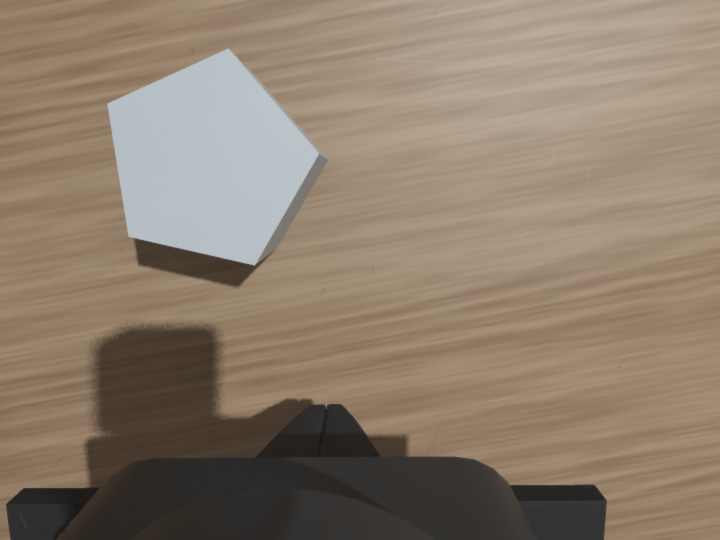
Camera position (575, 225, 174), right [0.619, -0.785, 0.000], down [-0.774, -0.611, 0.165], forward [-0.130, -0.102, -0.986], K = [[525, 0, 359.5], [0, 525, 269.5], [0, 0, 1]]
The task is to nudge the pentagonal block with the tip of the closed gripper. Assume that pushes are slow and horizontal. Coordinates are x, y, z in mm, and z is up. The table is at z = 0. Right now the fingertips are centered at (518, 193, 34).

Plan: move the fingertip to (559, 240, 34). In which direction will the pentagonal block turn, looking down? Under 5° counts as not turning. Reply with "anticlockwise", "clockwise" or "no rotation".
anticlockwise
